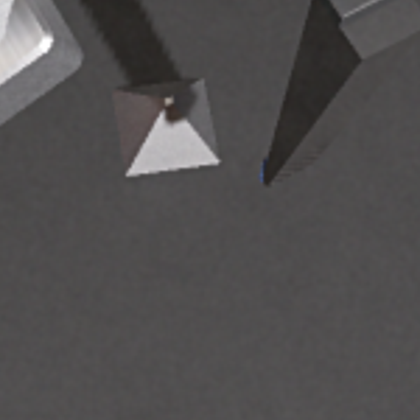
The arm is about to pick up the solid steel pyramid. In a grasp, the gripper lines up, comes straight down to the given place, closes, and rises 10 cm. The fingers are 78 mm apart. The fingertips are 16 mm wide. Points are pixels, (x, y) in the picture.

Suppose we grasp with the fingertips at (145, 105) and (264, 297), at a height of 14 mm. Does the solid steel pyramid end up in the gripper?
No
